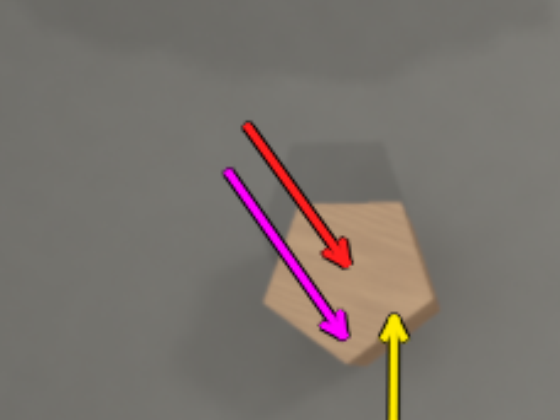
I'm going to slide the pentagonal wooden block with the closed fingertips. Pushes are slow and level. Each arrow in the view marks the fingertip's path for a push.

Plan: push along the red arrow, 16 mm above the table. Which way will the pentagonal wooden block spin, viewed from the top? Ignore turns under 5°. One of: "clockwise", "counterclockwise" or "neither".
neither
